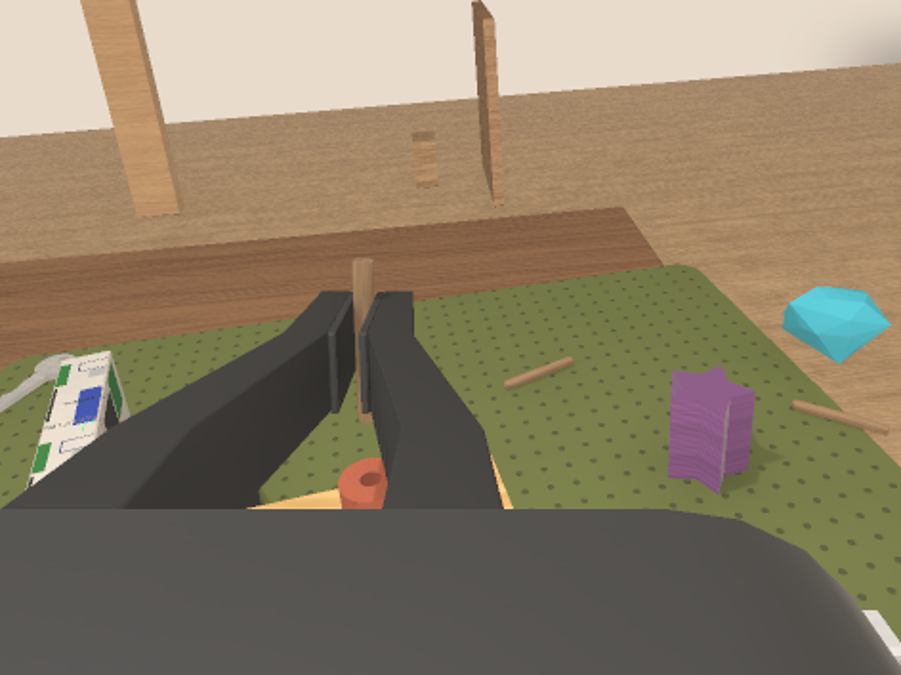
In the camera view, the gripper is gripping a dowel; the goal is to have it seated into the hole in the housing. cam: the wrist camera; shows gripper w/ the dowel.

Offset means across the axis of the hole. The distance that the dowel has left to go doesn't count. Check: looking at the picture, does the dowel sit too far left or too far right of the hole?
Too far right
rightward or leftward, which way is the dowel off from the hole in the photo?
rightward
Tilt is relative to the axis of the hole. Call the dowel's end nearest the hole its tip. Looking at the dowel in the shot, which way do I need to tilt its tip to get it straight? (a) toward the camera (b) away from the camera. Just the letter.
b
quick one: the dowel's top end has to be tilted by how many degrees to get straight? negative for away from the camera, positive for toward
+9.9°
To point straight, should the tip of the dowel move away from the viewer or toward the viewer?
away
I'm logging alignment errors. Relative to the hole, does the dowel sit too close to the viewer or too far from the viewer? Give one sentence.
It sits too close to the viewer.
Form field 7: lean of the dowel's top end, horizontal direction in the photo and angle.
Right, 5.9°
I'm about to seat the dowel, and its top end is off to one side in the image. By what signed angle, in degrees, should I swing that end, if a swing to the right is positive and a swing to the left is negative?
-5.9°
